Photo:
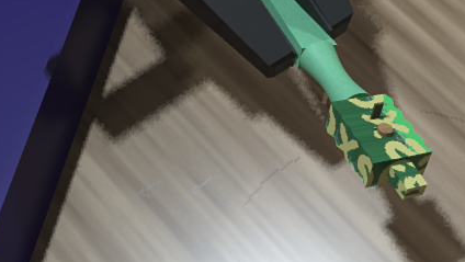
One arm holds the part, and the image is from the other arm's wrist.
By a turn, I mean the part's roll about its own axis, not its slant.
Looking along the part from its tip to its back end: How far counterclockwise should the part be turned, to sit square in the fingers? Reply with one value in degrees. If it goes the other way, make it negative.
28
